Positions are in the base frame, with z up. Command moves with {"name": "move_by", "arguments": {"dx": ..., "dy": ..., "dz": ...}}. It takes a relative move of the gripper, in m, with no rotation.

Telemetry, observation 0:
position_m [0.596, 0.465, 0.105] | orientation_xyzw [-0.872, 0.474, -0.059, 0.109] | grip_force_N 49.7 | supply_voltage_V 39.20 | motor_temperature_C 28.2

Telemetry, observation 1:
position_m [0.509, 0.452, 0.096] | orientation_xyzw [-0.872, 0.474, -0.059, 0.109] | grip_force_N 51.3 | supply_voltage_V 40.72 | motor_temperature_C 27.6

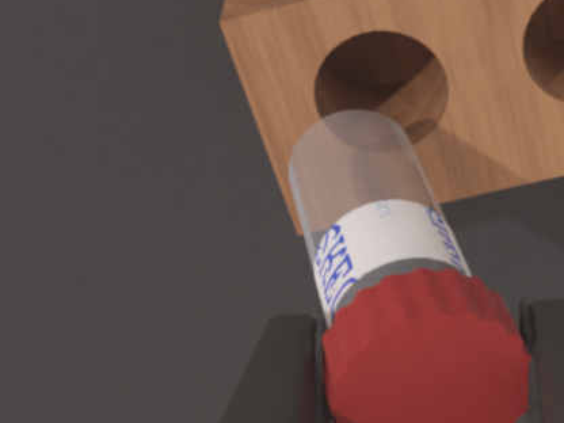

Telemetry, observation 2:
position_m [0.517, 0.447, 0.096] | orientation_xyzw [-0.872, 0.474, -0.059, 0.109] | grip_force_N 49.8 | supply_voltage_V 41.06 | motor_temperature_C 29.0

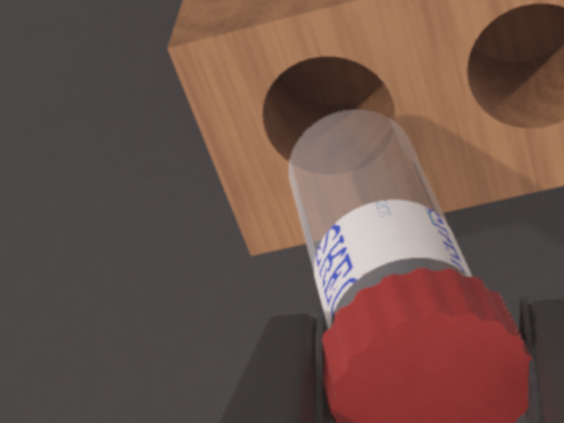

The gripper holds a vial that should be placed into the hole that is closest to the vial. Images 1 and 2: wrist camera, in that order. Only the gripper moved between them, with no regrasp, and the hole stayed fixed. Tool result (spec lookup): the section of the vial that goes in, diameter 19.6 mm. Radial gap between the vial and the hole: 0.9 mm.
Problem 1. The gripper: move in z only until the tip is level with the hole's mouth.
{"name": "move_by", "arguments": {"dx": 0.000, "dy": 0.000, "dz": -0.011}}
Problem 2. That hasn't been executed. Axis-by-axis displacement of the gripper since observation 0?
[-0.079, -0.018, -0.009]
